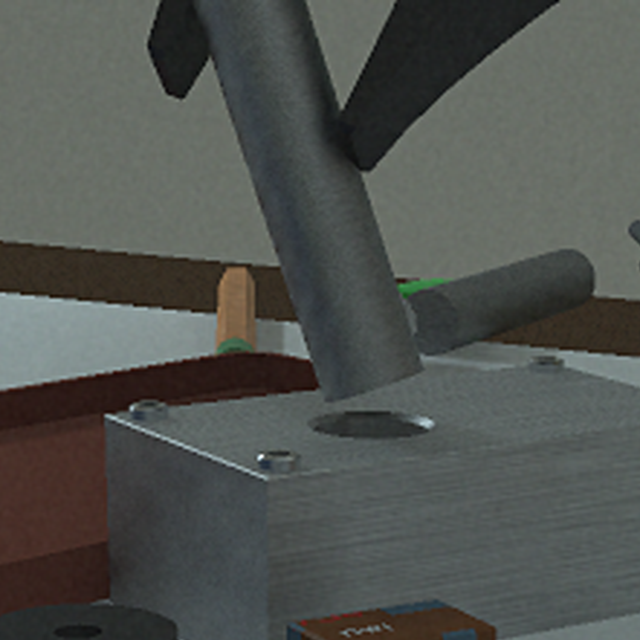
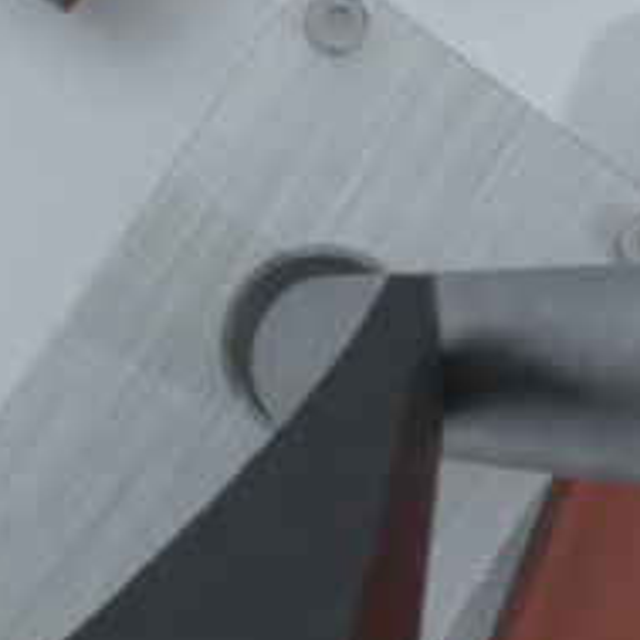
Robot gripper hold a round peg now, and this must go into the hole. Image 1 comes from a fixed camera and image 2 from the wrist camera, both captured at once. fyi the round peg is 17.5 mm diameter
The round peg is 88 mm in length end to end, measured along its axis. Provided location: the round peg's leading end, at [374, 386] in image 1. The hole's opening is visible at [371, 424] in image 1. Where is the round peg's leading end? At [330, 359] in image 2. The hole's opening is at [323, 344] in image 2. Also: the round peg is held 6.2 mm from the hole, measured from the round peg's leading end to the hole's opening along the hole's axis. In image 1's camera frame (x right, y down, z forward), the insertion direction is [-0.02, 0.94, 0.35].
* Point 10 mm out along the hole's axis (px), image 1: [372, 365]
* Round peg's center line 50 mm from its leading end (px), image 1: [278, 91]
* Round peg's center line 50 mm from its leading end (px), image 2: [612, 372]
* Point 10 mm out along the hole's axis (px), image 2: [333, 347]
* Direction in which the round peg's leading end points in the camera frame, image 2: [-0.60, 0.00, 0.80]
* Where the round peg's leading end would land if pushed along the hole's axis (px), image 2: [324, 357]
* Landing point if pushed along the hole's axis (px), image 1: [374, 422]

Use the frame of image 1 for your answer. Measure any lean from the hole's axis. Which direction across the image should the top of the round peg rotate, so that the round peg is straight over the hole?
Right

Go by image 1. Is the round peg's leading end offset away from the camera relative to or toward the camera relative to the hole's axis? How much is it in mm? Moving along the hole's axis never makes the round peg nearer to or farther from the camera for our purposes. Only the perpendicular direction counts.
Away, 1 mm

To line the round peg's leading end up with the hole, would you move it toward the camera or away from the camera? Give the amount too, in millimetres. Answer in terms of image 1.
Toward, 1 mm

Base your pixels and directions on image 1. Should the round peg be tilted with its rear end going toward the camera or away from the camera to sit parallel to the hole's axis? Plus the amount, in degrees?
Toward, 7°

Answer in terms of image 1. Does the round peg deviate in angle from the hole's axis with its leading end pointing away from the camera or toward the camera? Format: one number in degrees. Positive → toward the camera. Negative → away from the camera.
7

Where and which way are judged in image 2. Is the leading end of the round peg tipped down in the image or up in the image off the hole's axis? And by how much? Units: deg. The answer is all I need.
Down, 1°

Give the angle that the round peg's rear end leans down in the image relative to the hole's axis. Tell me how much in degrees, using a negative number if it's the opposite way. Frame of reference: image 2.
-1

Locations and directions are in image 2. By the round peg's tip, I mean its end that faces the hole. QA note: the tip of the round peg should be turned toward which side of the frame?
Right

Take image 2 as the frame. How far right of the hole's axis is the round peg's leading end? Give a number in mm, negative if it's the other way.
0
